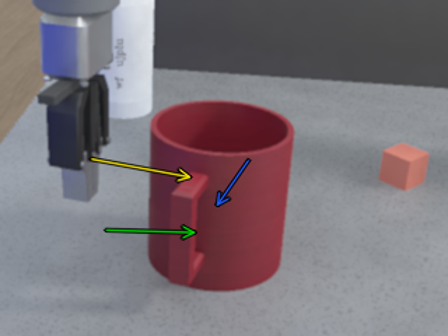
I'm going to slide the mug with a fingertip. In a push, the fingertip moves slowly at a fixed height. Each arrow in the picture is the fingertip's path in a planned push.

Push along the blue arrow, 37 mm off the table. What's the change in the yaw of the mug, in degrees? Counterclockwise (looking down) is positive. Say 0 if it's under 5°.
0
